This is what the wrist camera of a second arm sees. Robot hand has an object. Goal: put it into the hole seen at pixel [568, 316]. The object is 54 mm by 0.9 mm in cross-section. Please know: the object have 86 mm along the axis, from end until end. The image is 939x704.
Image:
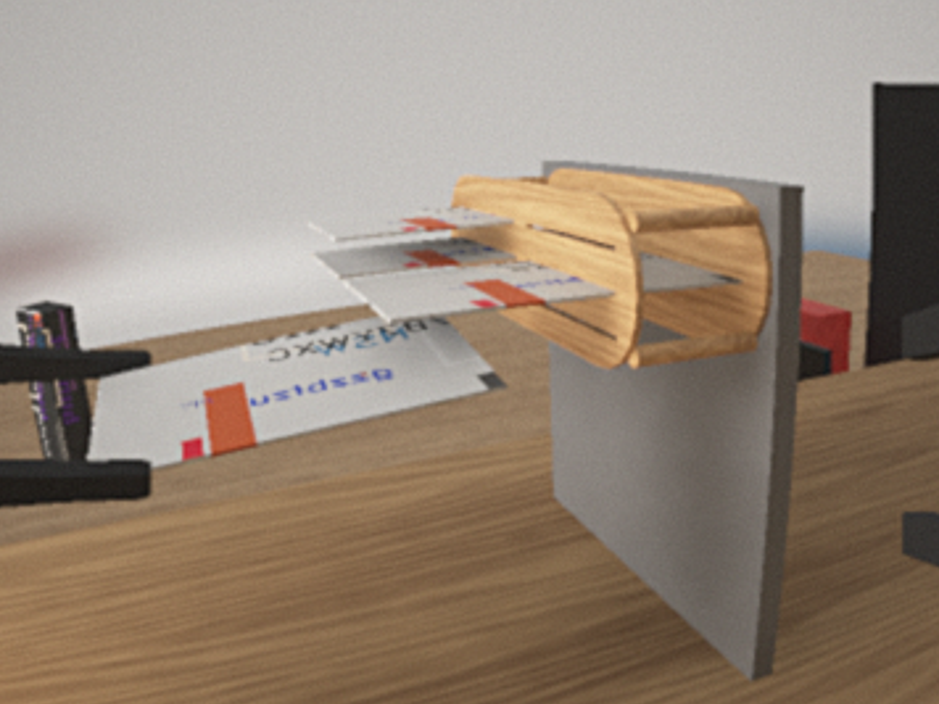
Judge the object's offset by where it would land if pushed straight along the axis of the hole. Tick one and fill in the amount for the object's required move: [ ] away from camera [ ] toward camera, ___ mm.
Away from camera, 13 mm

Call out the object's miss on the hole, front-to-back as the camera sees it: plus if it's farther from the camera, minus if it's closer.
-13 mm

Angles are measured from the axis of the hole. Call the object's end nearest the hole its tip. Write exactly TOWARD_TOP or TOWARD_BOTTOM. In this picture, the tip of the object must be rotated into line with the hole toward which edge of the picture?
TOWARD_BOTTOM

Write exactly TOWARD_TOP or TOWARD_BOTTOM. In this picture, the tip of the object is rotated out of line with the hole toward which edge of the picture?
TOWARD_TOP

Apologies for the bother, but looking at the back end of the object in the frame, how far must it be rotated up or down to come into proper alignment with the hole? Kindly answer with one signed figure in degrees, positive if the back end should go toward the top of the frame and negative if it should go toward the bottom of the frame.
+4°

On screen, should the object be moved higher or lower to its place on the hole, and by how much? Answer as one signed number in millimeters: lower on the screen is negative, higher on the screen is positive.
+3 mm

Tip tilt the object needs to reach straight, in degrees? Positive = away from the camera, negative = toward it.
+2°

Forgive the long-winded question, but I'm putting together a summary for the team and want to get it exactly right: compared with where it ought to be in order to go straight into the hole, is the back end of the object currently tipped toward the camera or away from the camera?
Away
